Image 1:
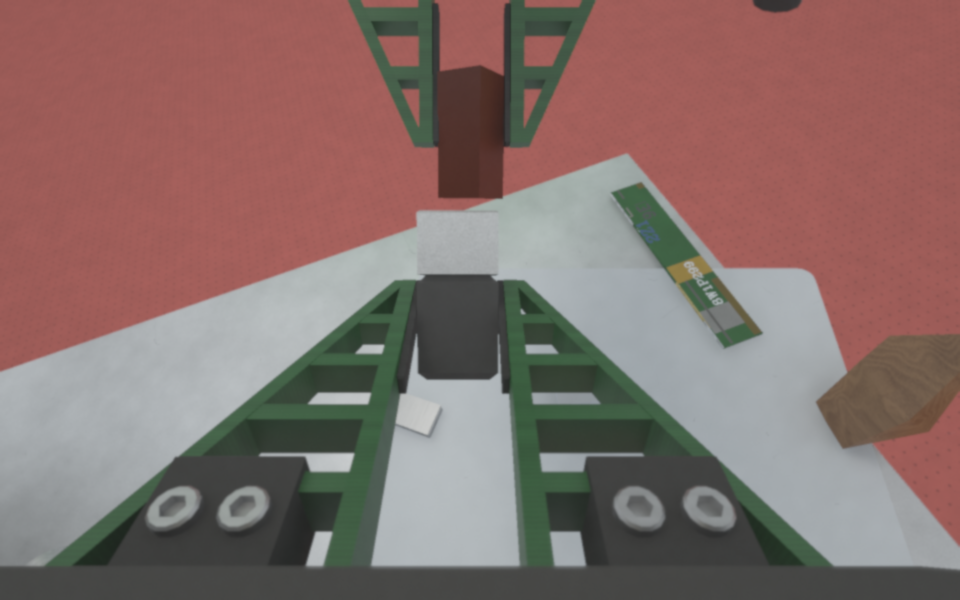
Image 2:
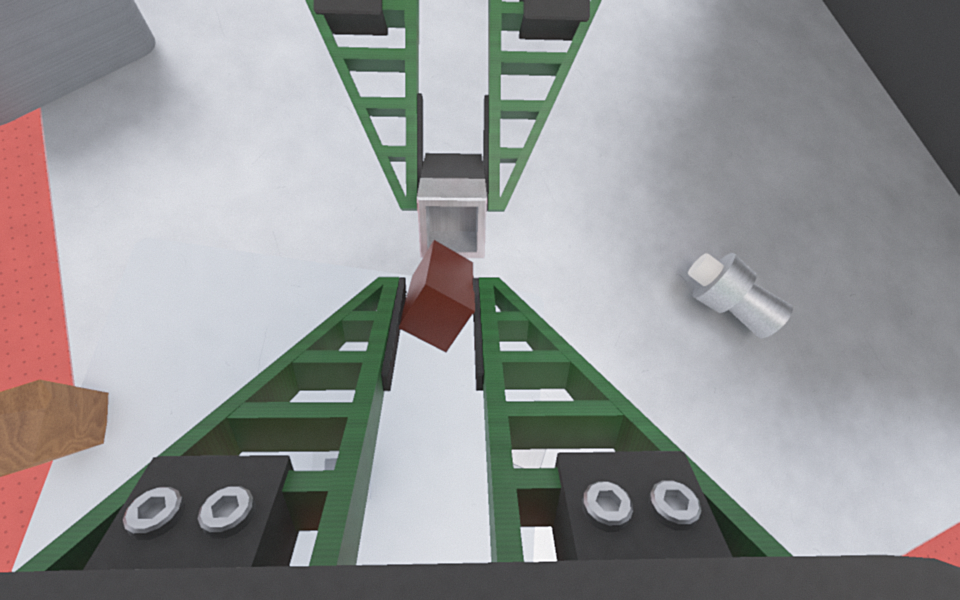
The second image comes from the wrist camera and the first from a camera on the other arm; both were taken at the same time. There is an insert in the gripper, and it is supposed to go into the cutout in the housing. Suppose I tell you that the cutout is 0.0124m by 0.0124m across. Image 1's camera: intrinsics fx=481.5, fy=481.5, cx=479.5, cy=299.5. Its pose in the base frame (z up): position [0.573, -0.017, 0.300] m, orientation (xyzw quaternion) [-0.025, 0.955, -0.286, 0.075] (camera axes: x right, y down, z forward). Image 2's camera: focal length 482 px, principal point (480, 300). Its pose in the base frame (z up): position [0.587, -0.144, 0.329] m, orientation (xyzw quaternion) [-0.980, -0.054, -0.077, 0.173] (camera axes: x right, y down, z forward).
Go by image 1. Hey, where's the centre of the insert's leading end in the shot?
(471, 198)
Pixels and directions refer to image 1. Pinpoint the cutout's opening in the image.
(459, 216)
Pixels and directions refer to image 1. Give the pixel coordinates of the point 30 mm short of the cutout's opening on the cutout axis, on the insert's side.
(459, 75)
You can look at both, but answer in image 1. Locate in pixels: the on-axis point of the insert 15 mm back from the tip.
(471, 130)
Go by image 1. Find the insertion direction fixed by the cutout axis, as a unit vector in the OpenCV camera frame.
[0.00, 1.00, 0.03]
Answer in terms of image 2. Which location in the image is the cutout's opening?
(452, 230)
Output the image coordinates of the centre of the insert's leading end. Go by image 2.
(442, 269)
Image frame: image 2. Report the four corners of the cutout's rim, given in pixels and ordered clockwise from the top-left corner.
(425, 206), (478, 206), (477, 252), (427, 252)
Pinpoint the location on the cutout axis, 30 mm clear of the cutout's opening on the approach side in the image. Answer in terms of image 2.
(449, 301)
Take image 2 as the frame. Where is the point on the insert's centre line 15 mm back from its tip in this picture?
(439, 294)
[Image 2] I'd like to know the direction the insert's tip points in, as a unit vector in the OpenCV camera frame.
[-0.03, -0.42, 0.91]
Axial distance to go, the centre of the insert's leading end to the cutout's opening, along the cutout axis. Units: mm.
5 mm
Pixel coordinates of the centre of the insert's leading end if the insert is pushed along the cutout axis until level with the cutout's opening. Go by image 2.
(443, 258)
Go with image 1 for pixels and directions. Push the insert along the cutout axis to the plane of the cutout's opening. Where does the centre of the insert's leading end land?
(471, 221)
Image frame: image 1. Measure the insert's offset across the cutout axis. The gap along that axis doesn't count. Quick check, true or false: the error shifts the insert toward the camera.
False
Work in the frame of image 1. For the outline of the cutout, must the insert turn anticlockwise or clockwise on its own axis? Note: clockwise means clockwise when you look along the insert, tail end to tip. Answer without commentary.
Anticlockwise
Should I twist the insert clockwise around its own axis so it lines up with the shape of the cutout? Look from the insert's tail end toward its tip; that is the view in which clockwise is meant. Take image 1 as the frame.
No
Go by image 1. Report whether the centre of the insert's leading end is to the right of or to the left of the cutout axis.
Right
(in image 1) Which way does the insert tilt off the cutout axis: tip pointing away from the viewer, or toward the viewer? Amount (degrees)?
Away, 10°
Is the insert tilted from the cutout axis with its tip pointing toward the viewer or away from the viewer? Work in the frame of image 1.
Away
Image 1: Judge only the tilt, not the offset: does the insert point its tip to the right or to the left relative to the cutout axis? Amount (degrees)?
0°
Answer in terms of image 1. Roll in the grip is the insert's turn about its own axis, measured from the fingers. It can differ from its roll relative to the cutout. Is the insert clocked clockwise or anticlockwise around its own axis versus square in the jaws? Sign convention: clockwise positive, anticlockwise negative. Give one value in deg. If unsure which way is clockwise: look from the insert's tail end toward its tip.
+31
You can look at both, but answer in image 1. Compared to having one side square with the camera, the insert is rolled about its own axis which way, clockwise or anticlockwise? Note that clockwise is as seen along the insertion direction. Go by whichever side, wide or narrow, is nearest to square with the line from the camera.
Clockwise
